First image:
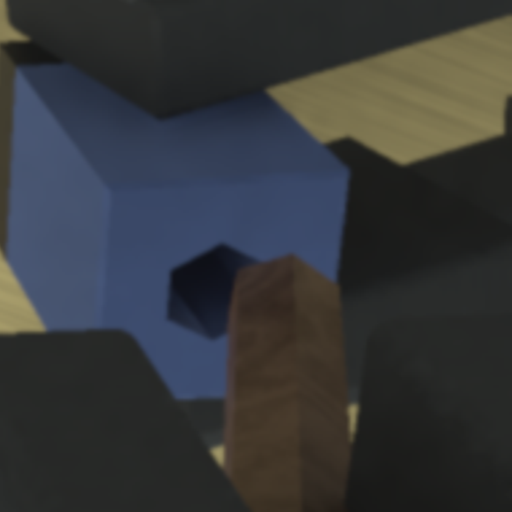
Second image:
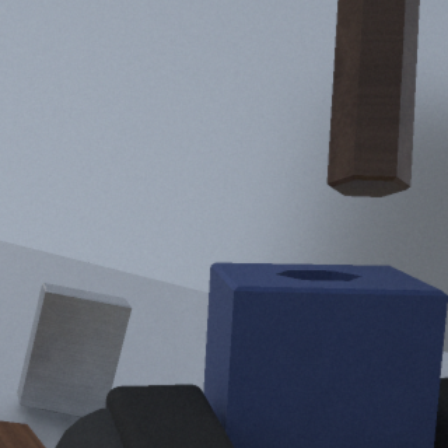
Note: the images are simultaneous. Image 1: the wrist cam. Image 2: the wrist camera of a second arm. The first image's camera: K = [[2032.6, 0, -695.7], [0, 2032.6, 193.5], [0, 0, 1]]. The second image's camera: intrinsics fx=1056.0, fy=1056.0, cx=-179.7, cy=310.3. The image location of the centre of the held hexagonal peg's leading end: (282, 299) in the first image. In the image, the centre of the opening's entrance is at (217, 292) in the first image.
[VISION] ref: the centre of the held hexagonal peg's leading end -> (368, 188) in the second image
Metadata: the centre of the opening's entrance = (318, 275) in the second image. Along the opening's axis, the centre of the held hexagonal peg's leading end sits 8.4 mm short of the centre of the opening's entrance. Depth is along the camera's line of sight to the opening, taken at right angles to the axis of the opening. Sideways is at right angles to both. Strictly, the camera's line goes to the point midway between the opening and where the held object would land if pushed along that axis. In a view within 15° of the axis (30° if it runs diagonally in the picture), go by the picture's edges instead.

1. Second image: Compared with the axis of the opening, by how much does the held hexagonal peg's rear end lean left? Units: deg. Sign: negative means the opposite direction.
1

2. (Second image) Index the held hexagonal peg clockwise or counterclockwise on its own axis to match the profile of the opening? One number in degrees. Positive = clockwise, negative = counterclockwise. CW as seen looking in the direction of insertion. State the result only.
-5

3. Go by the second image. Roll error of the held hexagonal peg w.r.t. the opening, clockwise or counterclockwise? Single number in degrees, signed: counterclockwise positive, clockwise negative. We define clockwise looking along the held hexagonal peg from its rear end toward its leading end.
-5

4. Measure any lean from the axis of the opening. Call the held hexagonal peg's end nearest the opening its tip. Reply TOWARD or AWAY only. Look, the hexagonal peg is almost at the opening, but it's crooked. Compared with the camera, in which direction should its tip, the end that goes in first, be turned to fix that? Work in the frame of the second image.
AWAY

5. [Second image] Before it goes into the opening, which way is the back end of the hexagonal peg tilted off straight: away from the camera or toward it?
The back end is tilted 20° away from the camera.

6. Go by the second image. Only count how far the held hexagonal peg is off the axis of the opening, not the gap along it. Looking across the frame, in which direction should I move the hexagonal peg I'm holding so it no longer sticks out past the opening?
To the left.

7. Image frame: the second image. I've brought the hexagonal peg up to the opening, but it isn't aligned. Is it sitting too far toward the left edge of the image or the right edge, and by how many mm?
The right edge, 3.7 mm

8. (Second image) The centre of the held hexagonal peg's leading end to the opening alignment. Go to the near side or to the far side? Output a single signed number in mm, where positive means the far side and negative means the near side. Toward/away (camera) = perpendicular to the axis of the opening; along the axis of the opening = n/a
0.3

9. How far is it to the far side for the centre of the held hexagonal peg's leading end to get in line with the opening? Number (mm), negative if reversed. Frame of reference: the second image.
0.3
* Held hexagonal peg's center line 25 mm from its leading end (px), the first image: (286, 468)
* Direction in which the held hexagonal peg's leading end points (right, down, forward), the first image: [0.40, -0.34, 0.85]
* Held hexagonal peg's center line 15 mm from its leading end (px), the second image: (376, 36)
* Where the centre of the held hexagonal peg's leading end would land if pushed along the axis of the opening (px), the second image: (360, 277)
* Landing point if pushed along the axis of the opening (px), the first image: (238, 246)

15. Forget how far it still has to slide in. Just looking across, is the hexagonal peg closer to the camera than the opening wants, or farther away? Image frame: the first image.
closer

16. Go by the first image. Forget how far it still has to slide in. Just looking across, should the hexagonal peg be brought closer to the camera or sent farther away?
farther away
